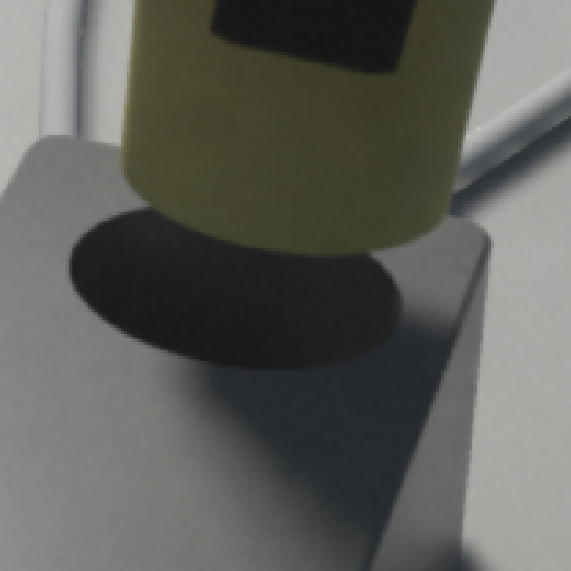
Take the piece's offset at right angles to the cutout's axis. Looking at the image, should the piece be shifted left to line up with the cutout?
Yes
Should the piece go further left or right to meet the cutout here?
left
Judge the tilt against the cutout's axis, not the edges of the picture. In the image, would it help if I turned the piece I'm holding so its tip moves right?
Yes
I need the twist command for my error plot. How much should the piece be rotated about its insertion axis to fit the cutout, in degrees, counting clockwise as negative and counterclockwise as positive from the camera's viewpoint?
-11°
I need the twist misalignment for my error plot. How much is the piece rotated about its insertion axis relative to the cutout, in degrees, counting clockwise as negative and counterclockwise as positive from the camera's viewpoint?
11°
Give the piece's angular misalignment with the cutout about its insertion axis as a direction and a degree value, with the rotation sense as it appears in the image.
anticlockwise 11 deg
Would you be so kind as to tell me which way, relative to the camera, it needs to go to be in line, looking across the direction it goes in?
Away from the camera
